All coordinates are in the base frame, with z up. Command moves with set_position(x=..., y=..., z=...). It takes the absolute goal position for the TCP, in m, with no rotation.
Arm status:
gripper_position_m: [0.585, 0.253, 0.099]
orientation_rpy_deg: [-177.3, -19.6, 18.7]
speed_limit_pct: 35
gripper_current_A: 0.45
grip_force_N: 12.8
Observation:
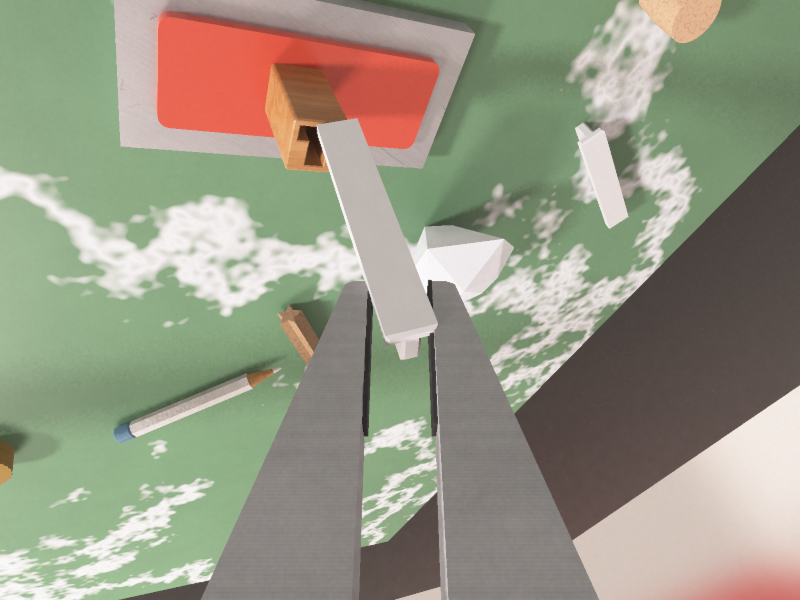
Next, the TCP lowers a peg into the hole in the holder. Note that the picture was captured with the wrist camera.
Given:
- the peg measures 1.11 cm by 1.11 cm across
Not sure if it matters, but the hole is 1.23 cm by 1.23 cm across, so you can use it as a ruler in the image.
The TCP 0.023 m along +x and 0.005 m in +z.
set_position(x=0.608, y=0.253, z=0.104)
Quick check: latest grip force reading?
12.8 N
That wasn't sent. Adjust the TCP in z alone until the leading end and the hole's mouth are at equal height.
set_position(x=0.585, y=0.253, z=0.098)
